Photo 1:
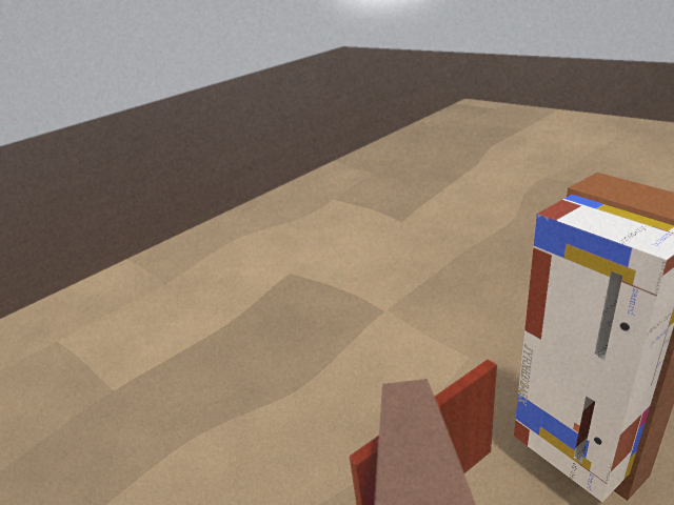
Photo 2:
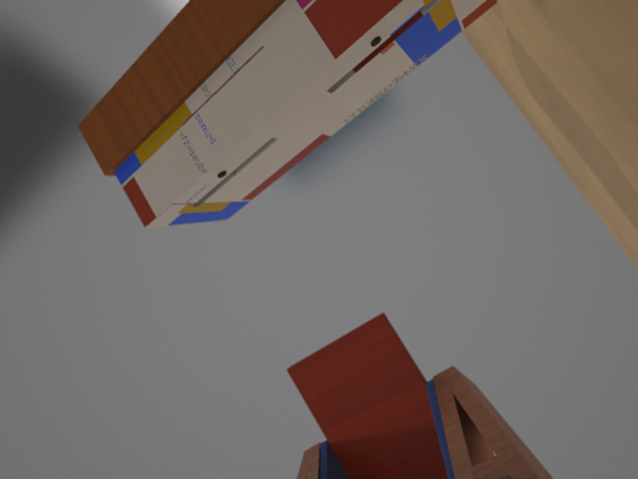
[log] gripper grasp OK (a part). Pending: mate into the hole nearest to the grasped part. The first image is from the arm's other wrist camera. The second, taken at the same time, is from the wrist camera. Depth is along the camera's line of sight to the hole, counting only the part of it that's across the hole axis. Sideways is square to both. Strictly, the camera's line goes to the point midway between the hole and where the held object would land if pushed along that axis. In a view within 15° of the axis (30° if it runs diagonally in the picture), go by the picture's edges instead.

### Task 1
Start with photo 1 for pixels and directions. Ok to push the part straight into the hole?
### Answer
Yes. It's lined up and straight, so push it straight in.
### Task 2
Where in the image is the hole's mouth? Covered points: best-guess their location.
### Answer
[607, 317]
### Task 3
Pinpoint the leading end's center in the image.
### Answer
[490, 407]
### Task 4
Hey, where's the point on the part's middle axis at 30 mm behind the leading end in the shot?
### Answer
[368, 500]
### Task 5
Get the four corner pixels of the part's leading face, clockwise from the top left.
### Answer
[488, 358], [497, 364], [491, 451], [483, 444]
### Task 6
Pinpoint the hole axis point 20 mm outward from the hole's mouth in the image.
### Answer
[553, 359]
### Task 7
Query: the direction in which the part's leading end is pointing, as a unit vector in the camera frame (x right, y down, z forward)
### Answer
[0.80, -0.38, 0.46]
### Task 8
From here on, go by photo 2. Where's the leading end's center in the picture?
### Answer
[332, 341]
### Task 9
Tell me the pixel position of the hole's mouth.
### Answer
[233, 174]
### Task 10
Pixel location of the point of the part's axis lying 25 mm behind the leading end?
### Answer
[401, 456]
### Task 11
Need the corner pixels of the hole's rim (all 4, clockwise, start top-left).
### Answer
[191, 207], [272, 137], [278, 138], [198, 206]
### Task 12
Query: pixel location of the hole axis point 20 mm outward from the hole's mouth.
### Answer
[281, 255]
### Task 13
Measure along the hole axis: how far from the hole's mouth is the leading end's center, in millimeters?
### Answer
40.0 mm
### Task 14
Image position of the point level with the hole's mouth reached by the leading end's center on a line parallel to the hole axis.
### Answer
[232, 174]
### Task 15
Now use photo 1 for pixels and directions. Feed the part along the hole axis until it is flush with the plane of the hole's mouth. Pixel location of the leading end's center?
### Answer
[607, 317]
